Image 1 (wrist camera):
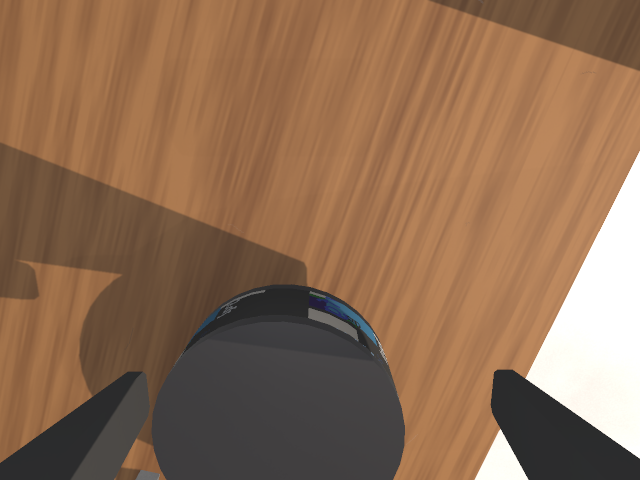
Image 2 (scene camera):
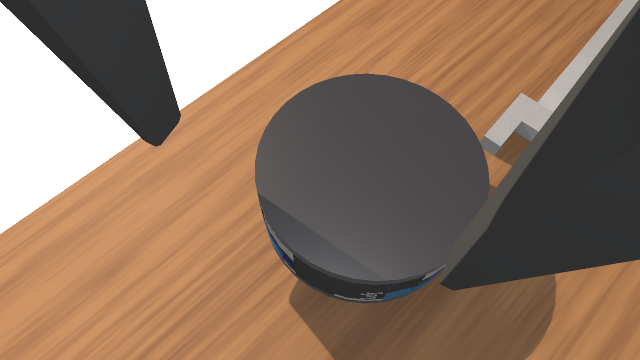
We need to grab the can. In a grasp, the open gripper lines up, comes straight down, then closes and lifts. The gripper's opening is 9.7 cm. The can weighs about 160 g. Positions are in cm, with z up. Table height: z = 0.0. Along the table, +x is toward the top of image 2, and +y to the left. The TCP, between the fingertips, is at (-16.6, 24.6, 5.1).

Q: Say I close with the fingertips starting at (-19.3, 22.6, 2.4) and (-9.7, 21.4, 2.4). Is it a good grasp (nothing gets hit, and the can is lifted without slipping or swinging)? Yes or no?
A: Yes
